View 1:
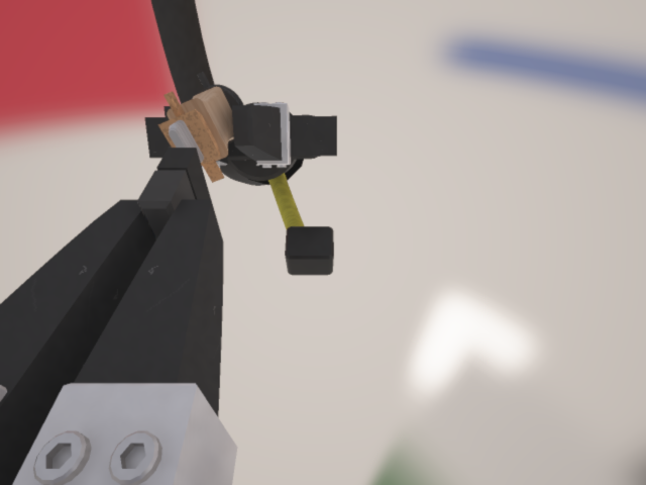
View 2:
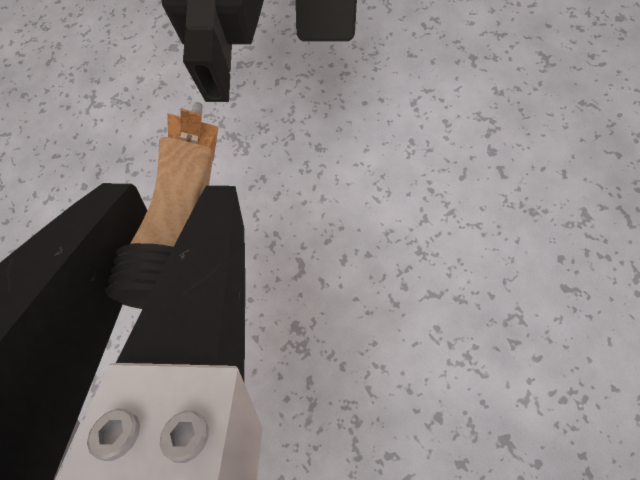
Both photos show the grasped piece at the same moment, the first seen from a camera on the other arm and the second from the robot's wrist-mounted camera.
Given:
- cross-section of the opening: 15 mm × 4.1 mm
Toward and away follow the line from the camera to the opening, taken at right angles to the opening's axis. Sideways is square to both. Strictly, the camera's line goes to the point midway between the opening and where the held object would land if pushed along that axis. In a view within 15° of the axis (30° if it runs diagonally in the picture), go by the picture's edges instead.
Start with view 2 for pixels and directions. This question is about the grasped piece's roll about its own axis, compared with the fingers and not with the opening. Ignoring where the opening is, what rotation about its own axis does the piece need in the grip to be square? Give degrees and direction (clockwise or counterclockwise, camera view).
20° counterclockwise
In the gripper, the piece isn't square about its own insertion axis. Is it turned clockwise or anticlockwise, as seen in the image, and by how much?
clockwise, 20°
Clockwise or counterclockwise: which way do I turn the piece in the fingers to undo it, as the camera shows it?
counterclockwise
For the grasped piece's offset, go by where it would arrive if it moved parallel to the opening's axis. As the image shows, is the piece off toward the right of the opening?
No
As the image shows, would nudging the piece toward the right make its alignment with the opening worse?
No
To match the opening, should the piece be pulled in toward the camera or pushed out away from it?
Pulled in
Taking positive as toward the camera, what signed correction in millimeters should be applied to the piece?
+5.1 mm
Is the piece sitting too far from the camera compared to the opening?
Yes
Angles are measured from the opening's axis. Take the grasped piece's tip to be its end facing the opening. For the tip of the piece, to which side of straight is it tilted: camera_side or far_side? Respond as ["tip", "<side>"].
["tip", "far_side"]
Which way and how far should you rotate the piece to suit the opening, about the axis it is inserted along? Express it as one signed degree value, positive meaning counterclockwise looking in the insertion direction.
+20°
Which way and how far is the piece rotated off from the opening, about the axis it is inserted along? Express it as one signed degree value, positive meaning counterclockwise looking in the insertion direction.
-20°
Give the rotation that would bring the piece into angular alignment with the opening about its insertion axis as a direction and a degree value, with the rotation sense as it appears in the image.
anticlockwise 20 deg
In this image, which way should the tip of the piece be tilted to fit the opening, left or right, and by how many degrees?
Left, 6 degrees
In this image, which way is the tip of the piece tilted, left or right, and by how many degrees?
Right, 6 degrees
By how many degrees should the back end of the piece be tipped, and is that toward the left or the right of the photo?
6°, toward the right.
